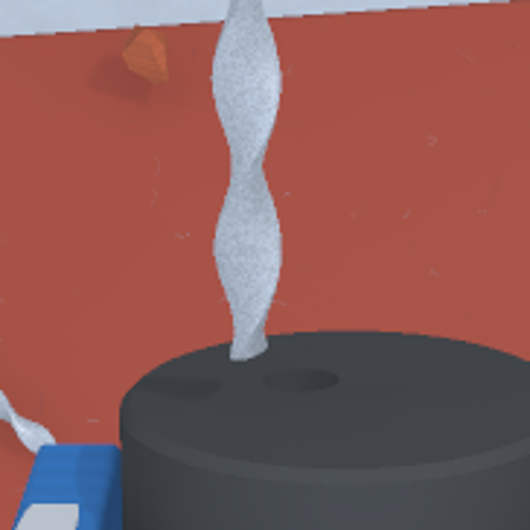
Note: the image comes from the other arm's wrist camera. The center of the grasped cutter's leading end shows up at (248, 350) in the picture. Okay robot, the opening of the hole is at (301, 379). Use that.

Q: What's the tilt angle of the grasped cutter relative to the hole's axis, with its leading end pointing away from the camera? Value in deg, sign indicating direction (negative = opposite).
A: +1.2
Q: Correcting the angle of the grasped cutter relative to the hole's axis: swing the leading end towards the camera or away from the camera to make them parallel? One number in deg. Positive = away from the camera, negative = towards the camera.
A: -1.2
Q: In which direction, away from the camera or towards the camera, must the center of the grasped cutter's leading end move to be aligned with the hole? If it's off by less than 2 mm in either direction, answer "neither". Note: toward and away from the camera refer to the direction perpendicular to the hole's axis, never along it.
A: away
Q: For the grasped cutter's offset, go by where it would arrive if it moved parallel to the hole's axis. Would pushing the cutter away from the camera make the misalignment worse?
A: No
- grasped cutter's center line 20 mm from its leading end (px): (247, 148)
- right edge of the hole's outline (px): (339, 378)
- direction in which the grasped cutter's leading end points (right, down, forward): [-0.01, 0.98, 0.19]
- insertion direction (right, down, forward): [0.00, 0.98, 0.17]
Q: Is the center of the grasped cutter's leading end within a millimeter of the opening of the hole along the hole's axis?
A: no
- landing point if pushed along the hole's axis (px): (249, 394)
